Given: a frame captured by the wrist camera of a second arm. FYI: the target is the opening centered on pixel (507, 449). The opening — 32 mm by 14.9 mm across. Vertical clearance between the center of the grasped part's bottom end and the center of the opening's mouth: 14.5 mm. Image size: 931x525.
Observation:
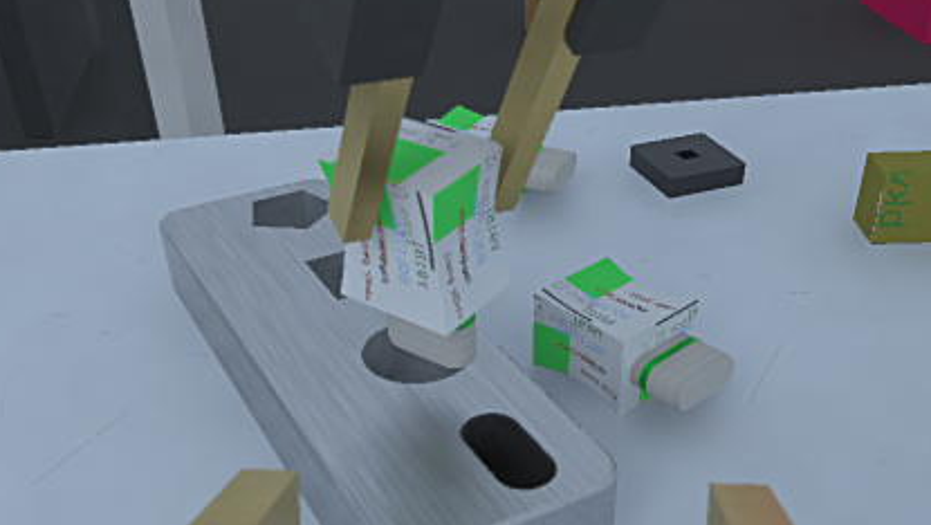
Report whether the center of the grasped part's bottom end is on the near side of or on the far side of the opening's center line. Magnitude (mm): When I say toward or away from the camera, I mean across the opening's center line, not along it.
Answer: Far side, 28.2 mm
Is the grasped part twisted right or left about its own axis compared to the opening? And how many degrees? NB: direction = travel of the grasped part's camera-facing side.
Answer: Right, 25 deg
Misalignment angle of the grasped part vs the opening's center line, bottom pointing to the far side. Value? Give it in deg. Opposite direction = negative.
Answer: 3
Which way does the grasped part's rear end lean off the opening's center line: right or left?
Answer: Left
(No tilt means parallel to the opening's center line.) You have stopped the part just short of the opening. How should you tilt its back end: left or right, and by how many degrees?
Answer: Right, 2°
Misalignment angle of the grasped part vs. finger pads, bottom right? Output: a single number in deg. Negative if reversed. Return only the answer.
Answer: 7
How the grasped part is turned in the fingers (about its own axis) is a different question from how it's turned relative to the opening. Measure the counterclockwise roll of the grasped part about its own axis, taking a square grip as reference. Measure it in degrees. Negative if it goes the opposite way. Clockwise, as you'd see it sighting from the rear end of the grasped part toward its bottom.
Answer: 25
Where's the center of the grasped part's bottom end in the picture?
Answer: x=433, y=346
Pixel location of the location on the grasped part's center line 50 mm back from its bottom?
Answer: x=414, y=183
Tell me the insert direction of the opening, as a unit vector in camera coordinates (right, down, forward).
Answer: [0.01, 0.79, 0.62]
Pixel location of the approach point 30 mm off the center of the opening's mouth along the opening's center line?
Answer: x=506, y=355
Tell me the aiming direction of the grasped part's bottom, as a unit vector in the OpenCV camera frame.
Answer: [0.04, 0.75, 0.66]
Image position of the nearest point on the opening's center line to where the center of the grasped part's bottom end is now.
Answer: x=507, y=406
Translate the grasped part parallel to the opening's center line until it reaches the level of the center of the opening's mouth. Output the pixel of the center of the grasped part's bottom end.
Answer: x=435, y=388
